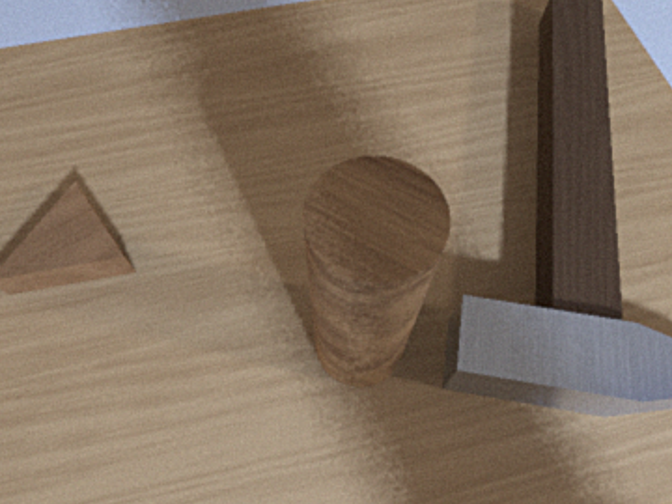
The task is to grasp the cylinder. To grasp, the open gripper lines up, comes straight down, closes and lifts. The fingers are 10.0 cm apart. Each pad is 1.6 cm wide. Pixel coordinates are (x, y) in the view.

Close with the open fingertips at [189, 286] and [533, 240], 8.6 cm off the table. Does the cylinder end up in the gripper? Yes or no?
Yes
